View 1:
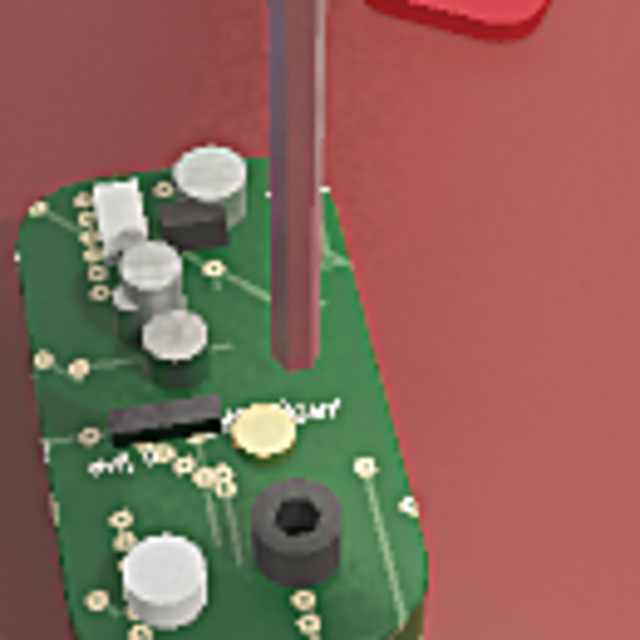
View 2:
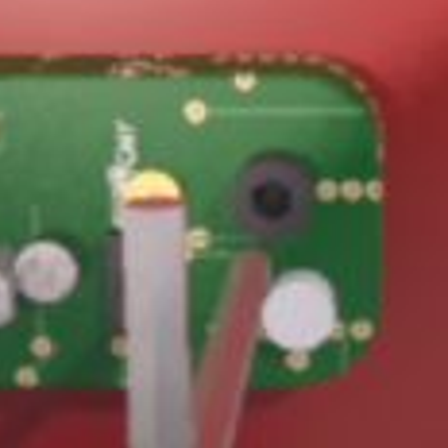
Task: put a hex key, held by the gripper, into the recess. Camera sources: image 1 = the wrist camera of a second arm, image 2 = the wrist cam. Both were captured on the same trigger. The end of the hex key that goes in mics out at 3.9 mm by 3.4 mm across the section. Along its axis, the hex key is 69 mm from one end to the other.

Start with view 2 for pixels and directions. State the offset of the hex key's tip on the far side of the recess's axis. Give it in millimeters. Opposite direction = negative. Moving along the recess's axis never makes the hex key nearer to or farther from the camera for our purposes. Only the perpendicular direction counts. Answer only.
0
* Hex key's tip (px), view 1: (295, 355)
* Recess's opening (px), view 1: (297, 515)
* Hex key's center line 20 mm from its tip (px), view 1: (296, 184)
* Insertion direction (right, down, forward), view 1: [0.02, 0.55, 0.84]
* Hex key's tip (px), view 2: (251, 267)
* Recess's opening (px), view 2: (270, 201)
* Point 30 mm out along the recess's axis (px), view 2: (245, 287)
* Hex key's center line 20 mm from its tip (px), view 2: (233, 336)
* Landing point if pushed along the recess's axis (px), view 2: (270, 202)
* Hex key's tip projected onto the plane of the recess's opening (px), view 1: (296, 515)
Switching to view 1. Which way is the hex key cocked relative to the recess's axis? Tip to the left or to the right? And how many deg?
0 degrees
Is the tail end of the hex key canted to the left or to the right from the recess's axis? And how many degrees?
0 degrees
